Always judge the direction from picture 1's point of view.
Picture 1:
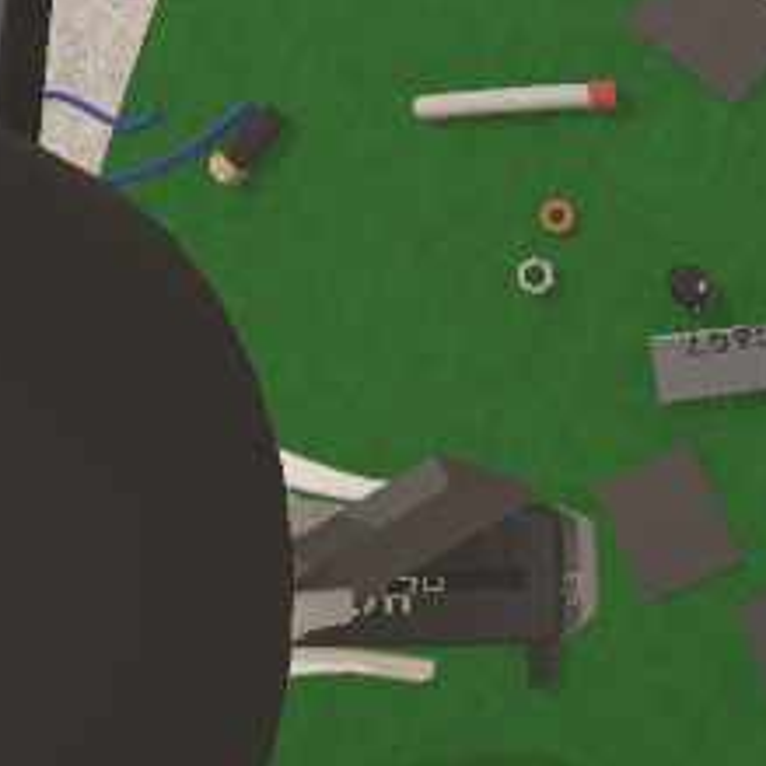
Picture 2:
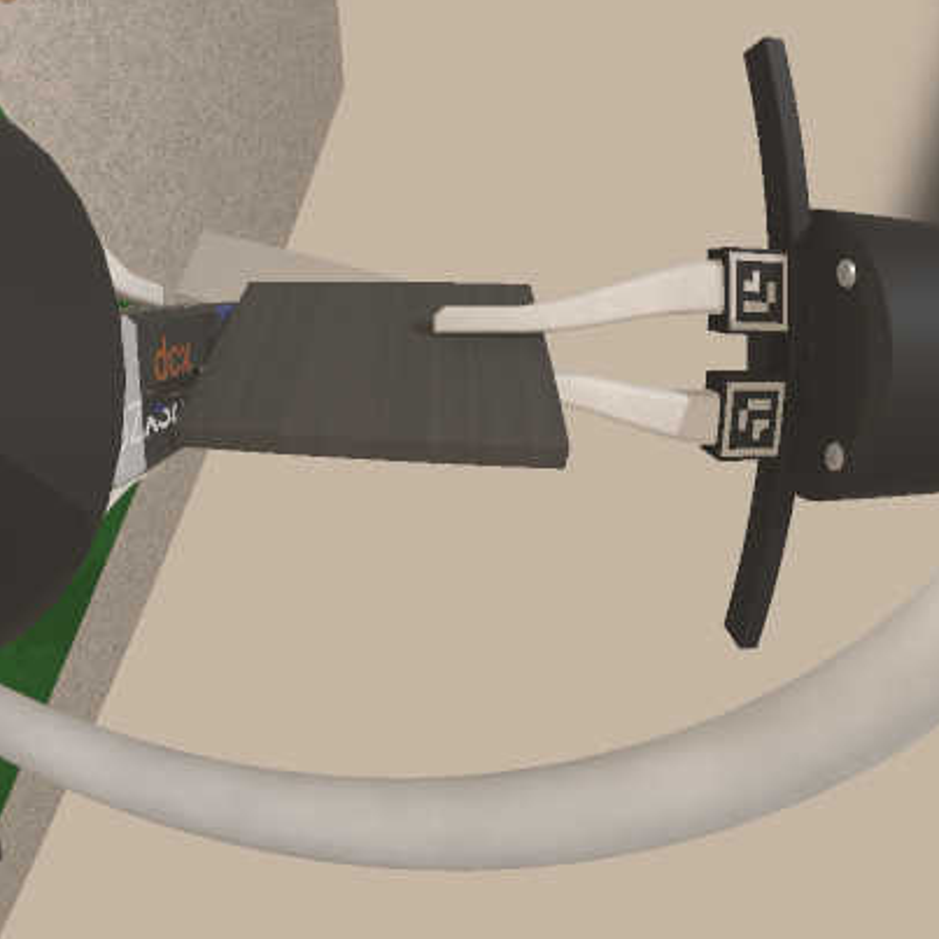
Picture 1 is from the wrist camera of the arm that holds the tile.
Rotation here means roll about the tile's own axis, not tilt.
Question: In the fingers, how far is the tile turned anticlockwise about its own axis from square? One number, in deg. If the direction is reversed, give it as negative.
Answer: 27
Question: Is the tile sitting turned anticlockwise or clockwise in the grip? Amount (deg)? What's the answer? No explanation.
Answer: anticlockwise, 27°
